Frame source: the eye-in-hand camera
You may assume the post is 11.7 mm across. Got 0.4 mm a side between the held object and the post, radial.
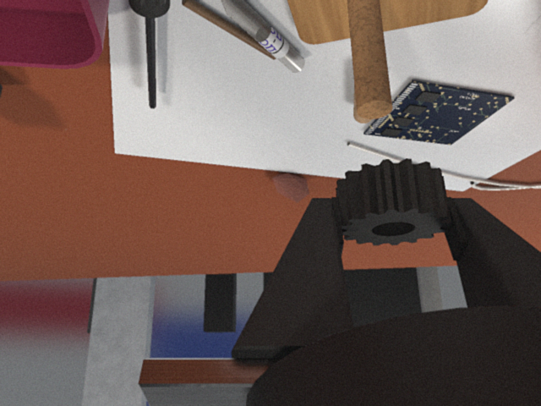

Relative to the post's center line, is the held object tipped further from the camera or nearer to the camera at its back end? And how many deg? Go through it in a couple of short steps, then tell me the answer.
If it were straight, the held object would be seen about 69° from end-on
It's seen about 66° from end-on
Its back end leans 69 - 66 = 3° nearer to the camera, so its leading end points further from the camera
=> Nearer, 3 deg
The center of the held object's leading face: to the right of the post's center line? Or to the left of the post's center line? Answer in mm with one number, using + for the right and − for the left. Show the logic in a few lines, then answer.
Leading end at x=388, y=183, post at x=374, y=110
Gap along the axis ≈ 27.2 mm
Pushed straight on, it lands at x=379, y=107
Its miss has a component of 5.6 px to the right
Scale that way ≈ 3.1 px/mm
Offset = 5.6 / 3.1 = 1.8 mm
=> 1.8
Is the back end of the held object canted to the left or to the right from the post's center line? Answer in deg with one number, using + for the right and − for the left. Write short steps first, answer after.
Leading end at x=388, y=183
10 mm back along its center line: x=391, y=213
If it were straight, that would be at x=391, y=213
The difference has a component of 0.1 px to the left
At about 3.42 px/mm, that's 0.1 / 3.42 = 0.0 mm
Its back end leans asin(0.0 / 10) = 0° that way
=> 0
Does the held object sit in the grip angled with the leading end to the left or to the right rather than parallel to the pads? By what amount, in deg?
0 deg
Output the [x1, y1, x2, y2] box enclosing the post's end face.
[356, 100, 392, 119]
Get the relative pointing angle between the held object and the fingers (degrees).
21 deg
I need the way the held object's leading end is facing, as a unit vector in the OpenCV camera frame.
[0.00, -0.92, 0.40]
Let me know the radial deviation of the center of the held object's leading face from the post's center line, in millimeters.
2.4 mm
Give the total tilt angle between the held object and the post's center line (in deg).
3 deg
